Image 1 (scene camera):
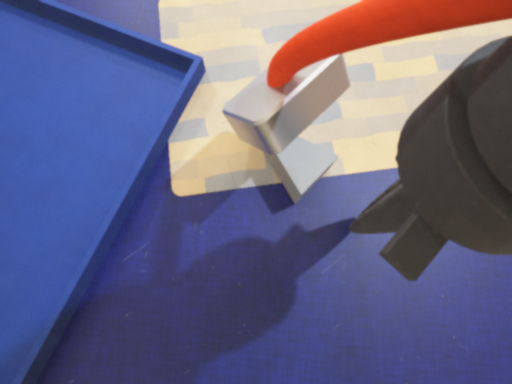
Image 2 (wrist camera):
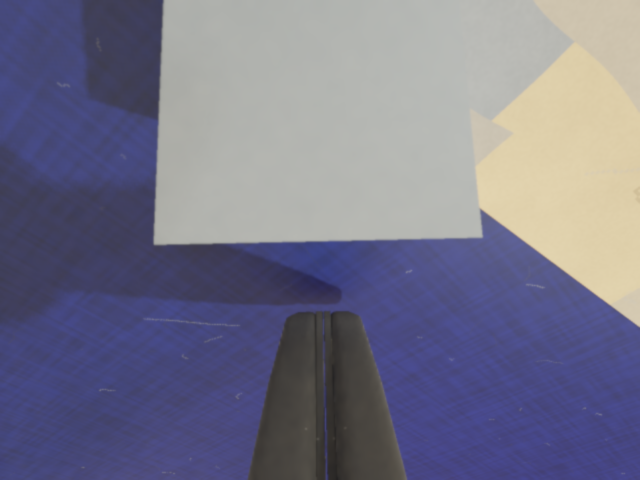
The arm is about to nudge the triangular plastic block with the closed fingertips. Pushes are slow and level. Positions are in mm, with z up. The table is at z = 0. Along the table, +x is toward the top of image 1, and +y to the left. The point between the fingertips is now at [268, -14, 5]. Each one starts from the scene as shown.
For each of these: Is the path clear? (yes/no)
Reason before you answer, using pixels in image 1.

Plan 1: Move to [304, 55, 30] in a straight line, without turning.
Path of the gripper's tip: [357, 223] to [268, 169]
Height above the table: 5 mm to 30 mm
After 44 mm, a finger hits the triangular plastic block at [304, 190].
Answer: no

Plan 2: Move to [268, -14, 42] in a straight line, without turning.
Path of the gripper's tip: [357, 223] to [376, 214]
Height above the table: 5 mm to 42 mm
Nothing is in the way.
Answer: yes

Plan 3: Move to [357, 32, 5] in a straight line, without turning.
Path of the gripper's tip: [357, 223] to [293, 118]
Height above the table: 5 mm to 5 mm
After 42 mm, a finger hits the triangular plastic block at [327, 166].
Answer: no

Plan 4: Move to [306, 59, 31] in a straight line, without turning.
Path of the gripper's tip: [357, 223] to [263, 166]
Height above the table: 5 mm to 31 mm
After 45 mm, a finger hits the triangular plastic block at [304, 190].
Answer: no
